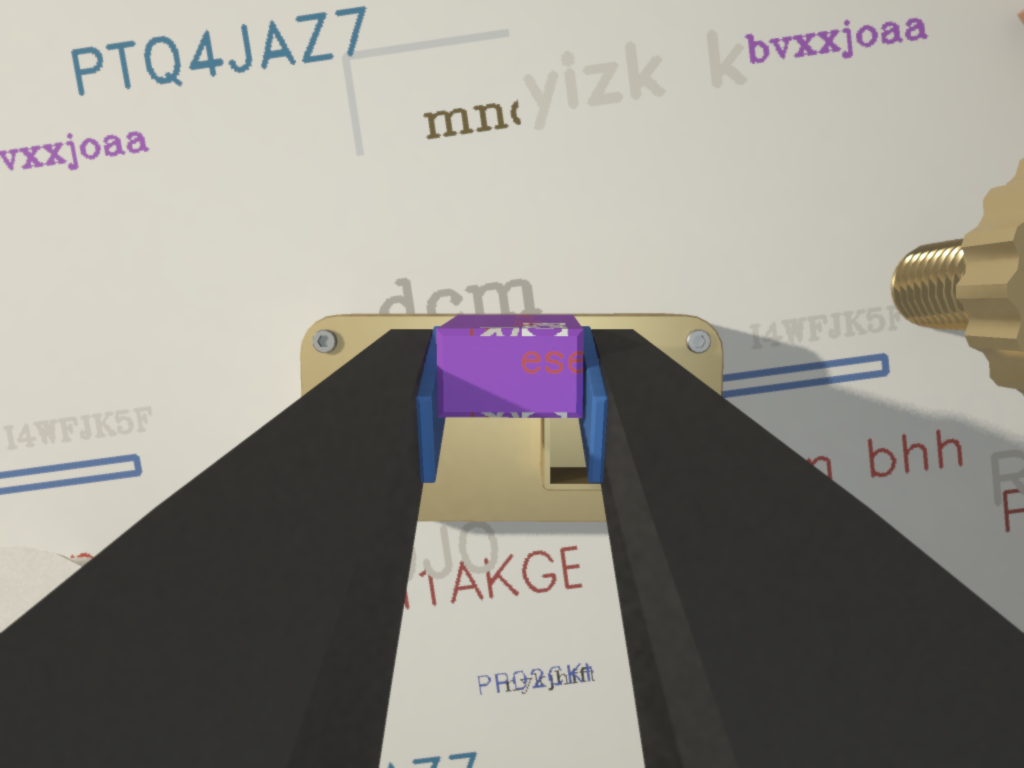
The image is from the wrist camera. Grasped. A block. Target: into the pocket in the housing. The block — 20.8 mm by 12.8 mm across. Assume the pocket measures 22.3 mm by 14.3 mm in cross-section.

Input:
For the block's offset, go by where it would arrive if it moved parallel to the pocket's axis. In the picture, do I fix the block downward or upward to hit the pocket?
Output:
Fix it downward in the picture.
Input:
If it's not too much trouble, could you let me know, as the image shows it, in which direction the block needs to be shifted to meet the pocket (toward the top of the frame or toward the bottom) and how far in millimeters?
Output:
Toward the bottom of the frame, 18.1 mm
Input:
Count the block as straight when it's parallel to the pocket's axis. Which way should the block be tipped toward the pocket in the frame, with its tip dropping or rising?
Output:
dropping
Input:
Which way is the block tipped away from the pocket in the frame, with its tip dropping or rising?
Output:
rising
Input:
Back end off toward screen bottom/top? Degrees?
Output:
Toward screen bottom, 3°
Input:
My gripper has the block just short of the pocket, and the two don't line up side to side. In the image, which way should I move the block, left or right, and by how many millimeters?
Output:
Right, 17.5 mm
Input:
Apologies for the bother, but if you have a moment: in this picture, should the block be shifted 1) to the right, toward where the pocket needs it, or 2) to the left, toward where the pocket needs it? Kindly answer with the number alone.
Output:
1
